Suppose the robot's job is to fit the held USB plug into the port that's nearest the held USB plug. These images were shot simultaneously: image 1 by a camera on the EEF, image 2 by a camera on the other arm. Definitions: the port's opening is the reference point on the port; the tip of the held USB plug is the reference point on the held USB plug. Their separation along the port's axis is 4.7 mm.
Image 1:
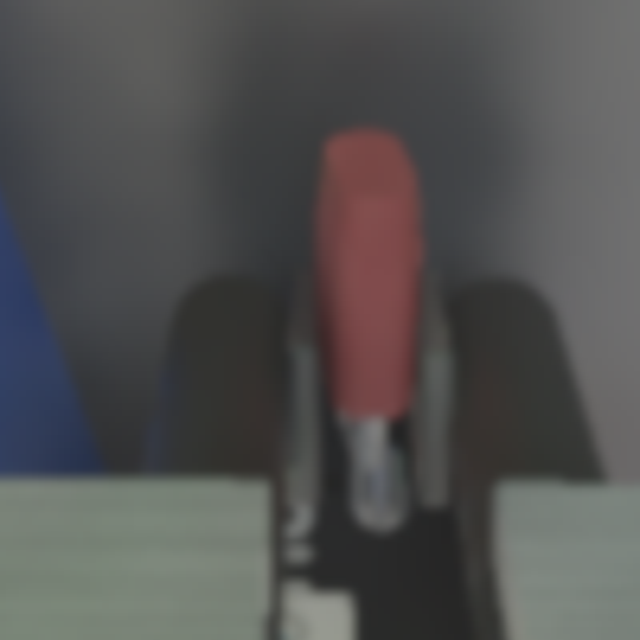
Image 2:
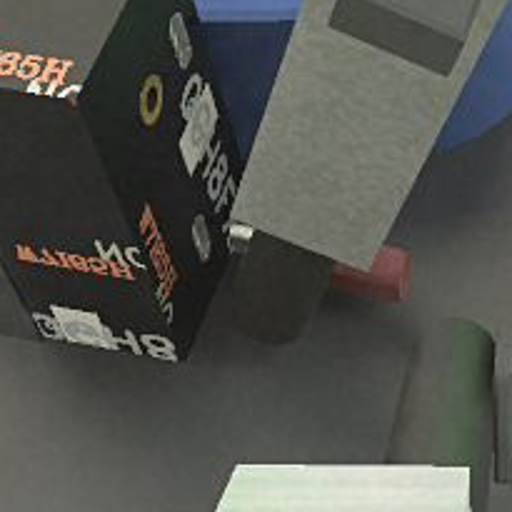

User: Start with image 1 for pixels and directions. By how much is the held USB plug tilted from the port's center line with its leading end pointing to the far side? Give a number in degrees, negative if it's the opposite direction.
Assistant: -6
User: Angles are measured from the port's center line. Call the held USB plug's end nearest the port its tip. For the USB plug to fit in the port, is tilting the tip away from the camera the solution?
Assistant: Yes
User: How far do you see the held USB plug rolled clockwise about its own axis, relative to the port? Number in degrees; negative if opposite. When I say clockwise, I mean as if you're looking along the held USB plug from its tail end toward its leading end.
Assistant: -12
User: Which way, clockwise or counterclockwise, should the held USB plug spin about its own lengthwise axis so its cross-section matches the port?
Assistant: Clockwise
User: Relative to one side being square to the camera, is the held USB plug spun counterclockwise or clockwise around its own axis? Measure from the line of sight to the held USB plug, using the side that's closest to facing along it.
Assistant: Counterclockwise
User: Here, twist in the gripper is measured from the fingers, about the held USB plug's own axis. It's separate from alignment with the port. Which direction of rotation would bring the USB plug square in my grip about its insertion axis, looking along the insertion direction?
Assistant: Clockwise
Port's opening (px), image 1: (380, 485)
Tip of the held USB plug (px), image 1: (361, 441)
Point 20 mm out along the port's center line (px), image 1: (387, 319)
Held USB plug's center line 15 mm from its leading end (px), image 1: (366, 304)
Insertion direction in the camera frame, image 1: [-0.01, 0.76, 0.65]
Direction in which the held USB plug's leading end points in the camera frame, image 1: [-0.02, 0.82, 0.57]
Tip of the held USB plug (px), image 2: (233, 237)
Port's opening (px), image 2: (201, 238)
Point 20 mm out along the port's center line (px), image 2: (319, 259)
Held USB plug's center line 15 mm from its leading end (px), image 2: (322, 258)
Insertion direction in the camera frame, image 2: [-0.97, -0.17, 0.15]
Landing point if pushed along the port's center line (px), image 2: (206, 232)
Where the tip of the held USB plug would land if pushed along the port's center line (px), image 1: (360, 479)
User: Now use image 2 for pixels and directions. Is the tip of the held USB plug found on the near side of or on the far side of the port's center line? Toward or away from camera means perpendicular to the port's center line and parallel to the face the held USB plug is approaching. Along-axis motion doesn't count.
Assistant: Far side
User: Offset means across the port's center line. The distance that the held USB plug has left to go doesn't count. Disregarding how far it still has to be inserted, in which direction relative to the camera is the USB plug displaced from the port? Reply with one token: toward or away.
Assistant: away
